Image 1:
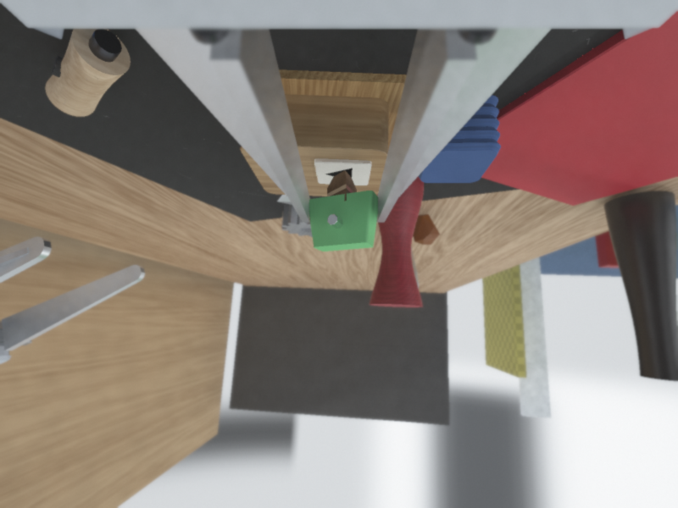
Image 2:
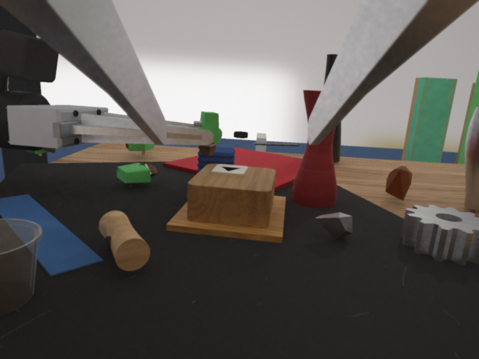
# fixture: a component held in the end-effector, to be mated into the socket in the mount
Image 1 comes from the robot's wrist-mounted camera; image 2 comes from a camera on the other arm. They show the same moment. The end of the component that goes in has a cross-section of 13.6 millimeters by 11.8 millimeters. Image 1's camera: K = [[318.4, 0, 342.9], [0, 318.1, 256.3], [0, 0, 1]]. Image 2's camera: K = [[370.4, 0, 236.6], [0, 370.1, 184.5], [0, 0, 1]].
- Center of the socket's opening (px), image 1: (342, 174)
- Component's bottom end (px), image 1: (343, 175)
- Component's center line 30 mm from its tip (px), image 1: (343, 240)
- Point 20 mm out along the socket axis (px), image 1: (341, 212)
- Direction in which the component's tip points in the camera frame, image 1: [0.00, -0.98, 0.19]
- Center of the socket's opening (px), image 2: (230, 168)
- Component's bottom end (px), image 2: (207, 155)
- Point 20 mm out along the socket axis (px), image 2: (231, 142)
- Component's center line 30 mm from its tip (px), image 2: (209, 115)
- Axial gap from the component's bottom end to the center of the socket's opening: 9 mm
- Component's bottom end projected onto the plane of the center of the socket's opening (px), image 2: (207, 166)
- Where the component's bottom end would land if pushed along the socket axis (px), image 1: (344, 156)

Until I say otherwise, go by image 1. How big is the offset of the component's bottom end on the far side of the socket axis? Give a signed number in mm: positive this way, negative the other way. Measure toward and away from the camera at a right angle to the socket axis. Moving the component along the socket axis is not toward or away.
-18

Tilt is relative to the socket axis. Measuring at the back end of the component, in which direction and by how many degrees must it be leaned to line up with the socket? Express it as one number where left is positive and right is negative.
+3°

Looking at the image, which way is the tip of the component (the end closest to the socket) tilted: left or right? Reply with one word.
left

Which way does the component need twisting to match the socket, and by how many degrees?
Clockwise, 22°

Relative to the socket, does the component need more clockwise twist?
Yes.

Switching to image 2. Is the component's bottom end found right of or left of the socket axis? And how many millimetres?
Left, 18 mm

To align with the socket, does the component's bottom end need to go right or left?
Right
